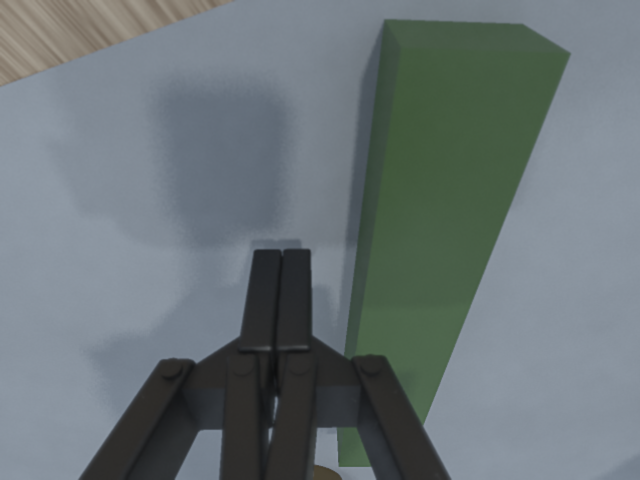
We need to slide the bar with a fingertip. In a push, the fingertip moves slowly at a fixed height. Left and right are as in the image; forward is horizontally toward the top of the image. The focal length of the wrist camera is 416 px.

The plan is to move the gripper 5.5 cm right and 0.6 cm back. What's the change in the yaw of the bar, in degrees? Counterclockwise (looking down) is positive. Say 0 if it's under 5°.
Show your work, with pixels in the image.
The push goes from (284, 274) to (460, 286).
In the image, it goes mostly right.
The center of mass is at (399, 320). Projected to the push's height, it's at (401, 329).
The push's line passes above the center of mass.
Pushing right, above the center of mass, turns it clockwise.
Answer: -23
